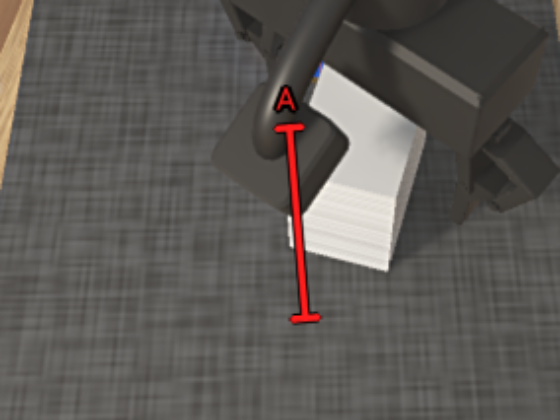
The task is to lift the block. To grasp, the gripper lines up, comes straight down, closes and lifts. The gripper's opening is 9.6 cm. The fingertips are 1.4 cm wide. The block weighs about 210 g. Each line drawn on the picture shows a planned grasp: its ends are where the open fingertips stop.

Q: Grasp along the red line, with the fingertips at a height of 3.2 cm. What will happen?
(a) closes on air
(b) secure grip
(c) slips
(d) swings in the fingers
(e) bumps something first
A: c
